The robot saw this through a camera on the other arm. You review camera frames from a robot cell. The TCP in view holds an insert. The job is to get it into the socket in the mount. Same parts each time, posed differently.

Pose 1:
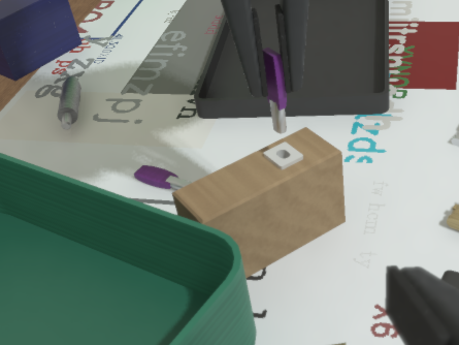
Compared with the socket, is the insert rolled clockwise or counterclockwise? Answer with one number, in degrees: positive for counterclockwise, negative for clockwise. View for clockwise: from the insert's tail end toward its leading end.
0
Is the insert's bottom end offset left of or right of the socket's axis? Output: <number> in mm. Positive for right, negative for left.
0.0
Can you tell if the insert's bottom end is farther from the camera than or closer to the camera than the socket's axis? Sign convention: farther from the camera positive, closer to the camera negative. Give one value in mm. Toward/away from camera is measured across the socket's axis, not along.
+0.1

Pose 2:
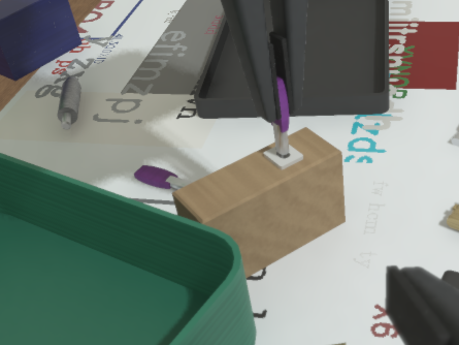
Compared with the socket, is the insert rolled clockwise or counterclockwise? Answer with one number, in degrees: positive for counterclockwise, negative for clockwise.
0
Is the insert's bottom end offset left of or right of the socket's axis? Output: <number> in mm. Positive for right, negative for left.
0.0
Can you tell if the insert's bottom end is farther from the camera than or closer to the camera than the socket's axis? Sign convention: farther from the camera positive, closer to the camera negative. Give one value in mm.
0.0

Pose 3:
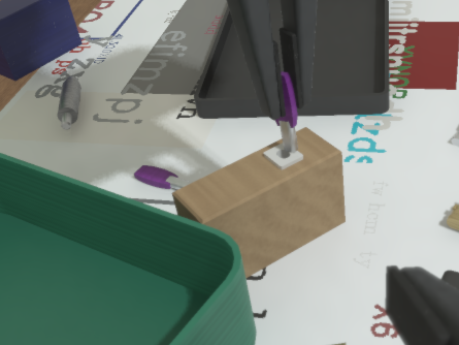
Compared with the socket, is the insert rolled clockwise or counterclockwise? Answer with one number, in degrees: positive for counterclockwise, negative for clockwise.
+24
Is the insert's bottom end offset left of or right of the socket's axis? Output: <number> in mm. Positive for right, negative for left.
+3.5
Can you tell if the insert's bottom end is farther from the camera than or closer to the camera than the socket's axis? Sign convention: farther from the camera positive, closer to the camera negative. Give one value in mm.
+2.1

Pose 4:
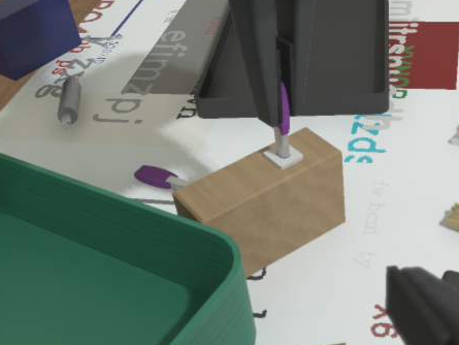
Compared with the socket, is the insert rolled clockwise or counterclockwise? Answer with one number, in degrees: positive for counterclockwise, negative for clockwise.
0
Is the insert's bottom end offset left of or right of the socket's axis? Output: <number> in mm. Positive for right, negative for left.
+0.1

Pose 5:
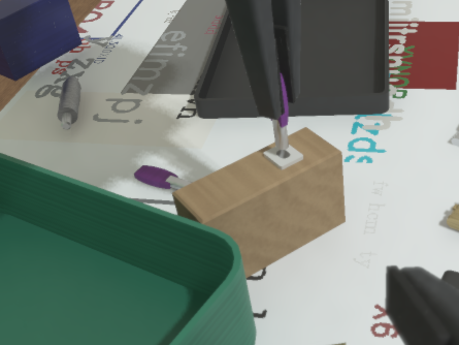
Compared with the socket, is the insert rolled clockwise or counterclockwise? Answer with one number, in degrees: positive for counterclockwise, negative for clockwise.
0
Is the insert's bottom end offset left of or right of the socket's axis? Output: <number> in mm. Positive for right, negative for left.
0.0
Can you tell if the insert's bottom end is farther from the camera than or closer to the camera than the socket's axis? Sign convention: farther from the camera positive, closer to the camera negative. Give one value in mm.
-0.1

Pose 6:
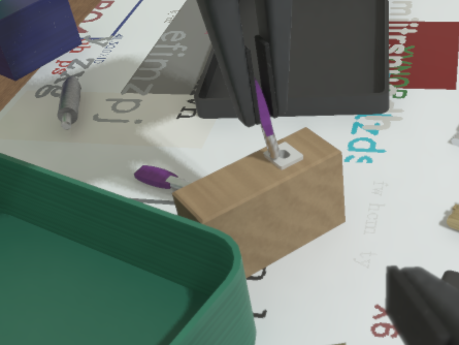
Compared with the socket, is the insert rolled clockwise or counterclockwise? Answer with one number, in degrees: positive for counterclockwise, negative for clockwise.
-19
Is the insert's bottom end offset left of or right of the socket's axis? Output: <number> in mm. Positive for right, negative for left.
-3.4
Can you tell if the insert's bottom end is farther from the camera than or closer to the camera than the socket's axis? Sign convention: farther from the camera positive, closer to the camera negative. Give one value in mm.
-1.8

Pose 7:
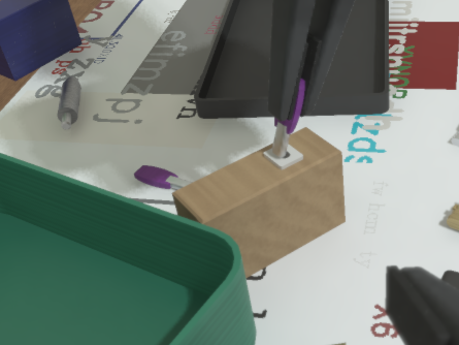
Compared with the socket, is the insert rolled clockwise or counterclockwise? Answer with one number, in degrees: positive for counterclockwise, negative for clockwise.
+13
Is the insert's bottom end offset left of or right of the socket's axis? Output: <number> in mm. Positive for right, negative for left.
-1.8
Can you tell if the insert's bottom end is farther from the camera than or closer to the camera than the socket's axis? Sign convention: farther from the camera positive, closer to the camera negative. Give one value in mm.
-1.2

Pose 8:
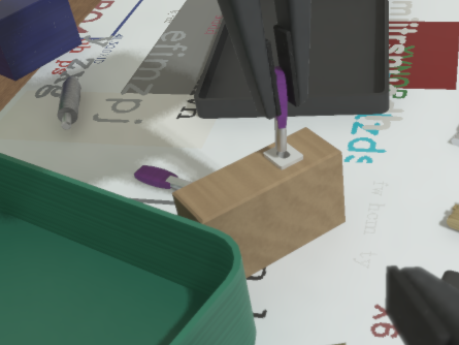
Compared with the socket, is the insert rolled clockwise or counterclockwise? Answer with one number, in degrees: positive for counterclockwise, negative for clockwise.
-21
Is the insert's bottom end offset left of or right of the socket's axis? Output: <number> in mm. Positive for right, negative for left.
-0.5
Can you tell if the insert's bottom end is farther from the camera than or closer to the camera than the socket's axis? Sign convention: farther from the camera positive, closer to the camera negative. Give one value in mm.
-1.1
